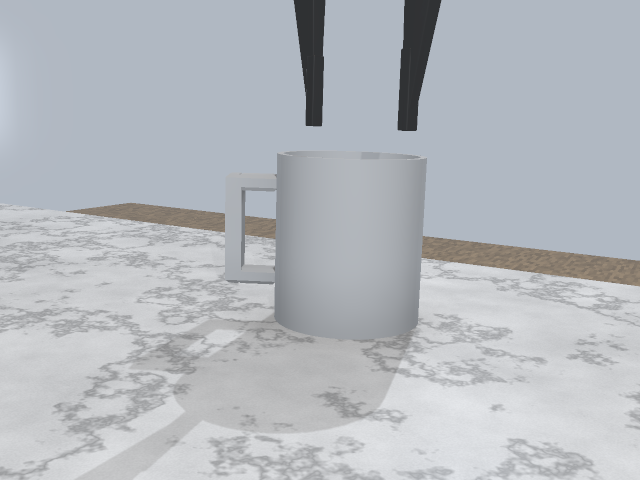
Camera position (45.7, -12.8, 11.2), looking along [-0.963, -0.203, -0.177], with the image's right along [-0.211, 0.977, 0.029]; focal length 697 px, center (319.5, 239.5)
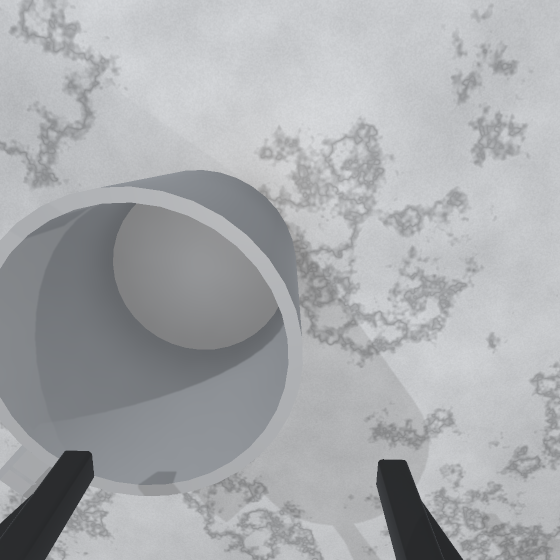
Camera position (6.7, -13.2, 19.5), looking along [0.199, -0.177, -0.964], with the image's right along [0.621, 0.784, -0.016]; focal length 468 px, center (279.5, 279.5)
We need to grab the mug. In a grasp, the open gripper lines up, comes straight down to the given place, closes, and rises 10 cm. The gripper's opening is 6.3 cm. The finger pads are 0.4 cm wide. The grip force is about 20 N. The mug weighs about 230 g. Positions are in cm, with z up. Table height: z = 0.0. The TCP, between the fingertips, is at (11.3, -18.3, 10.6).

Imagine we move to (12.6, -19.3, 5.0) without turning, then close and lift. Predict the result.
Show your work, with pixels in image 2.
Open fingertips: (165, 401) and (346, 406)
Their height above the table: 5.0 cm
Way in: a finger hits the mug at (103, 477).
Answer: A finger hits the mug on the way in.
